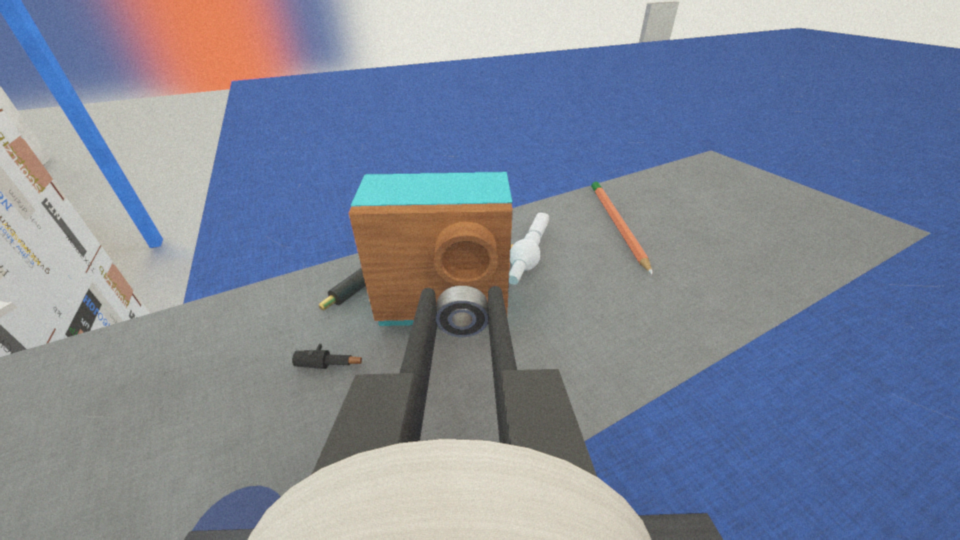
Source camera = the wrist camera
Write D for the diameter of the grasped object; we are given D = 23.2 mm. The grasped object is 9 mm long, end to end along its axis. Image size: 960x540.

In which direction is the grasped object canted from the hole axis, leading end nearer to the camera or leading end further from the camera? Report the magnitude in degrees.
0.0°

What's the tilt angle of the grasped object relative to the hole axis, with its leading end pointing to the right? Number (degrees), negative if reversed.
0.0

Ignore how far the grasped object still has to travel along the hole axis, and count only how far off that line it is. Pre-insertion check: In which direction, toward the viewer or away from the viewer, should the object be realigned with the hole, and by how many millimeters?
Toward the viewer, 4.7 mm

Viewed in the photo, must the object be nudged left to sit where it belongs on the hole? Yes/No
No

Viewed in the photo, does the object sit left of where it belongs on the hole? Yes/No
Yes
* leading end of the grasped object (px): (462, 305)
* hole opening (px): (466, 262)
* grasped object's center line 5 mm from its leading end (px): (462, 313)
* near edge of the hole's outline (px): (466, 242)
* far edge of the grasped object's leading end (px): (462, 323)
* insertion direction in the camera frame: [-0.03, -0.62, 0.79]
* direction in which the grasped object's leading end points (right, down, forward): [-0.03, -0.62, 0.79]
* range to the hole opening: 19.7 cm
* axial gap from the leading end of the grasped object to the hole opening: 26.1 mm
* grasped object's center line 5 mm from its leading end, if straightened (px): (462, 313)
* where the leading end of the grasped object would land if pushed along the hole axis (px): (462, 269)
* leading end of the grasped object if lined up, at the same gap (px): (466, 297)
